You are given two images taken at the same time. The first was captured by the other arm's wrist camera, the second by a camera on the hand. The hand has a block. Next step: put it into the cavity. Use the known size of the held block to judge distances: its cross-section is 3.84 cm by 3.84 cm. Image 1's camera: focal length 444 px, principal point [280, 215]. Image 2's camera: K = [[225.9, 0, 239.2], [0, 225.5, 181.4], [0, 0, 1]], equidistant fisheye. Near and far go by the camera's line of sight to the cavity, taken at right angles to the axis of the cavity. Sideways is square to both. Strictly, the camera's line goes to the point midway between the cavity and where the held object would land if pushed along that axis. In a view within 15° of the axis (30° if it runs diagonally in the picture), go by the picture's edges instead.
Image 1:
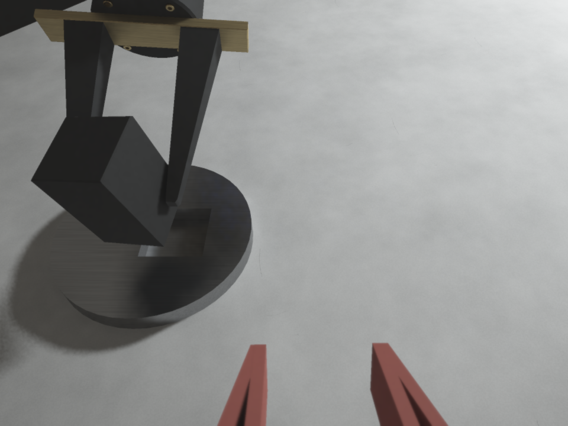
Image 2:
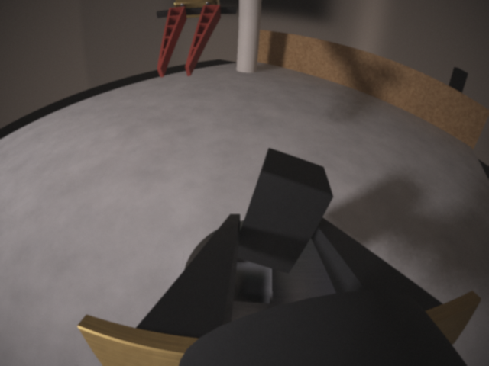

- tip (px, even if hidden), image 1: [145, 215]
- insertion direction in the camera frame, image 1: [0.04, 0.67, 0.74]
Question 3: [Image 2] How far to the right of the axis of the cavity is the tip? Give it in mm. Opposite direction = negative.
7
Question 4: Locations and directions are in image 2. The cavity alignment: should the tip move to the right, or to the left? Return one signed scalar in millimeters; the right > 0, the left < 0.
-7
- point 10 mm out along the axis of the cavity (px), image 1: [172, 221]
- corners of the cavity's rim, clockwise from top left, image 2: [222, 254], [271, 258], [272, 303], [216, 299]
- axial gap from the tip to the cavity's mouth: 28 mm
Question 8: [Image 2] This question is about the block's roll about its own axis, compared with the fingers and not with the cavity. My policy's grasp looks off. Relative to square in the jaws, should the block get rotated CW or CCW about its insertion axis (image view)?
CCW
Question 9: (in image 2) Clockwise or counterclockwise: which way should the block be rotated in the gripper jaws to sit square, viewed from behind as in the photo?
Counterclockwise
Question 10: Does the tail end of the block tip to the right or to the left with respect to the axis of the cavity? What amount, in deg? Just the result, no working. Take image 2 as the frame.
right, 8°
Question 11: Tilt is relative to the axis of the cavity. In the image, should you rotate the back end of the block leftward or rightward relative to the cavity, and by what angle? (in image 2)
Leftward, 8°
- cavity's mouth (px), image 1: [176, 231]
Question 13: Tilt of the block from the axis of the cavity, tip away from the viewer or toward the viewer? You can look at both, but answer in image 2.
toward
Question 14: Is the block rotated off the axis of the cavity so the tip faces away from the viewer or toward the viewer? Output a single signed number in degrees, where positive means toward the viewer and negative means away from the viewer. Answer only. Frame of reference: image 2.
12
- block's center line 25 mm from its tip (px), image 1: [123, 191]
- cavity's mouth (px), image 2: [246, 278]
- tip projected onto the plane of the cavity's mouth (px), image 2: [258, 265]
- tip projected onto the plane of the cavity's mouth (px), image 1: [157, 245]
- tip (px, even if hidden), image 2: [264, 246]
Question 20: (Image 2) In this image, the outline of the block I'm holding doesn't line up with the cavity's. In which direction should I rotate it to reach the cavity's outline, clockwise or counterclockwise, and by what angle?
Counterclockwise, 10°.
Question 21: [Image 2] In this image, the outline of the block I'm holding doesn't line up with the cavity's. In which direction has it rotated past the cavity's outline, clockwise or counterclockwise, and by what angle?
Clockwise, 10°.
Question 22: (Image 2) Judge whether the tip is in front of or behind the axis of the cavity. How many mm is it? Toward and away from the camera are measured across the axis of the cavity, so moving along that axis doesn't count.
behind, 13 mm
